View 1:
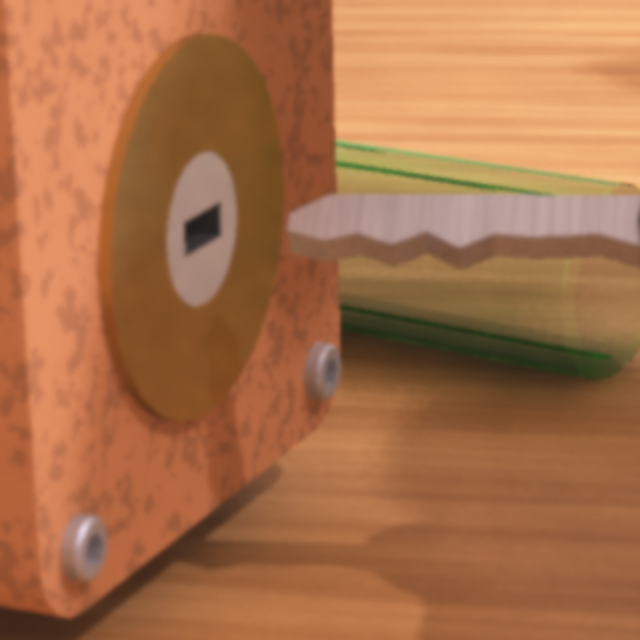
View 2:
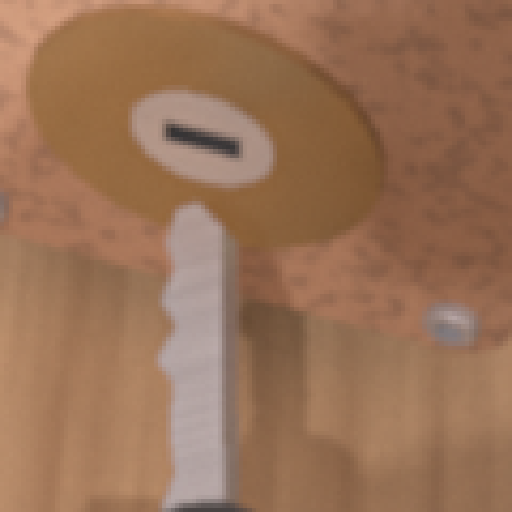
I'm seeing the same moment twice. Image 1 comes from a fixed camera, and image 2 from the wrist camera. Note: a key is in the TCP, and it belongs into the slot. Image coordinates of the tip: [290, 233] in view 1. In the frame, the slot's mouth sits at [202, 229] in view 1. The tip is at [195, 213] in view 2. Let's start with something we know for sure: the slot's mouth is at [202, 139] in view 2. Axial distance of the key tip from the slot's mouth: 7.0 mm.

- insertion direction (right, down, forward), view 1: [-0.89, -0.12, 0.43]
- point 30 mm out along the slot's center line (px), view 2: [90, 449]

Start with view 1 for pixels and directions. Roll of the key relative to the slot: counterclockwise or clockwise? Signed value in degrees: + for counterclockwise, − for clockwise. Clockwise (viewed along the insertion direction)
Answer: 29

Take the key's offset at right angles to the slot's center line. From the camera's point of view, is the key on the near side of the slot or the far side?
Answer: The far side.

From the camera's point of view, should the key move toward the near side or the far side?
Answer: Toward the near side.
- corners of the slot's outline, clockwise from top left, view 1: [182, 222], [219, 201], [221, 235], [184, 257]

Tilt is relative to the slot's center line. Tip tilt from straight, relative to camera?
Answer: 16° toward the camera.

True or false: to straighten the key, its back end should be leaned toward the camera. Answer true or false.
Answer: true
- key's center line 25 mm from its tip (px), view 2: [195, 488]
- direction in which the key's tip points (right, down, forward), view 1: [-0.98, -0.02, 0.18]
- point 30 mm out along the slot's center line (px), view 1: [561, 264]
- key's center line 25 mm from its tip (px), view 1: [611, 234]

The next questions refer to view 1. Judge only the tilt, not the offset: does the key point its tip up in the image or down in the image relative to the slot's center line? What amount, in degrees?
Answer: down, 5 deg
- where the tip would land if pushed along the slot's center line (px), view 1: [210, 225]
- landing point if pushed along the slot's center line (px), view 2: [219, 144]
